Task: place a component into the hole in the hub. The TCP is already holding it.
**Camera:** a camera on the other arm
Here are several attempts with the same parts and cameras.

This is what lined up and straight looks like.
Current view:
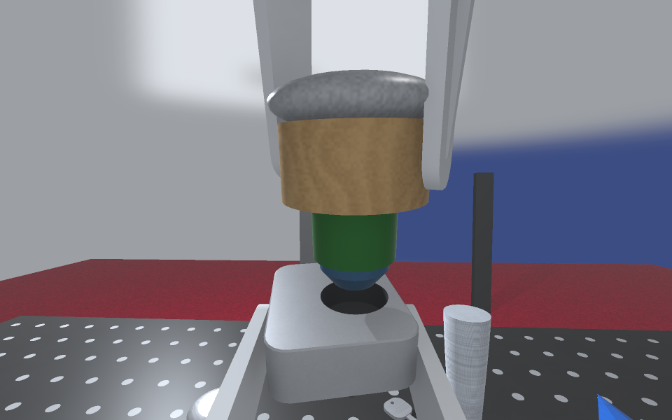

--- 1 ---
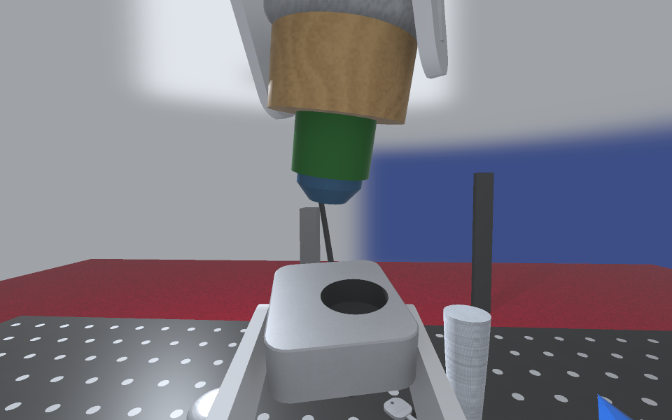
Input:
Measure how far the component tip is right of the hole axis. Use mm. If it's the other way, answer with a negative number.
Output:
-8.9

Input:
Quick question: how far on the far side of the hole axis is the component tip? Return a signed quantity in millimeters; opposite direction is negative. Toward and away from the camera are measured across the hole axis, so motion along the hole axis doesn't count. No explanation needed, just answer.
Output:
11.7

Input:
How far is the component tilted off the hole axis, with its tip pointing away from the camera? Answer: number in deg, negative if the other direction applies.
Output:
1

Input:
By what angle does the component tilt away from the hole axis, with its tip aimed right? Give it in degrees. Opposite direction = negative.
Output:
-7
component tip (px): (327,199)
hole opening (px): (354,294)
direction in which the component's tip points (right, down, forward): [-0.11, 0.96, 0.25]
